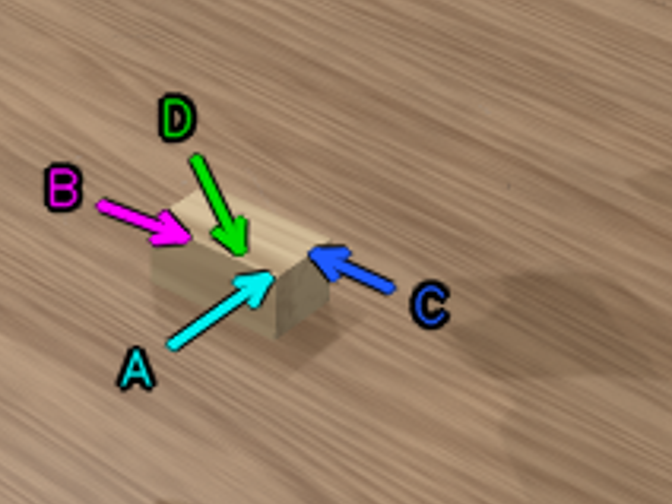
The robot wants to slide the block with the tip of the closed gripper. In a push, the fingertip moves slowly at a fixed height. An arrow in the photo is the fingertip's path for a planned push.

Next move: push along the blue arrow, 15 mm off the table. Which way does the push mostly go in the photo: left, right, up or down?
left

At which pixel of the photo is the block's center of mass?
(239, 260)

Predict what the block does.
It slides, and turns counterclockwise by about 10° (seen from above).
